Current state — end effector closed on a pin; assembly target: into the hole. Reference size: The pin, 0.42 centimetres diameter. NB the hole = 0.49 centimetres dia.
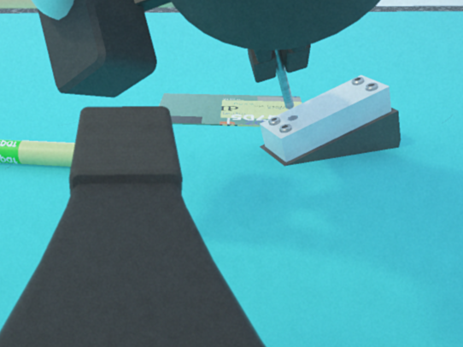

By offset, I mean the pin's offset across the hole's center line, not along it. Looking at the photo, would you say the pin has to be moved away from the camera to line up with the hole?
No

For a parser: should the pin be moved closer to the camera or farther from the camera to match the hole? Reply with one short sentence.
It should be moved closer to the camera.

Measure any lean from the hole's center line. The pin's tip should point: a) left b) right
a

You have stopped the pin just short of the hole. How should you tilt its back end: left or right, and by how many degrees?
Right, 2°
